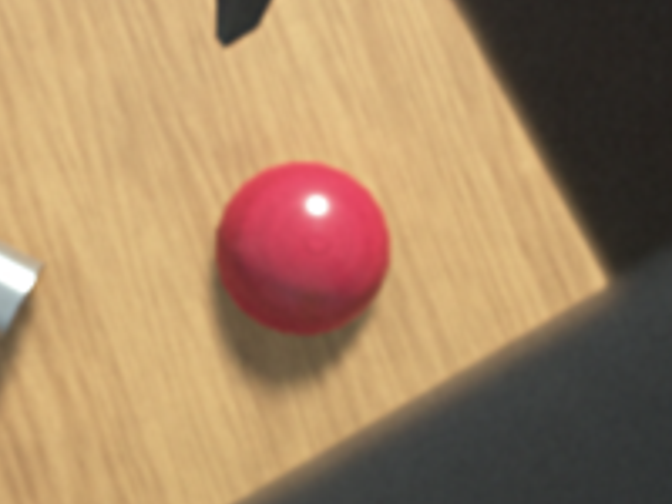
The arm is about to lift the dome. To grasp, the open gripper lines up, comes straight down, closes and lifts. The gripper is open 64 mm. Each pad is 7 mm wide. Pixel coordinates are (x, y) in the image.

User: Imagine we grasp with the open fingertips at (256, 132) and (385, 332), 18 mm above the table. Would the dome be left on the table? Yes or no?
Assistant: Yes
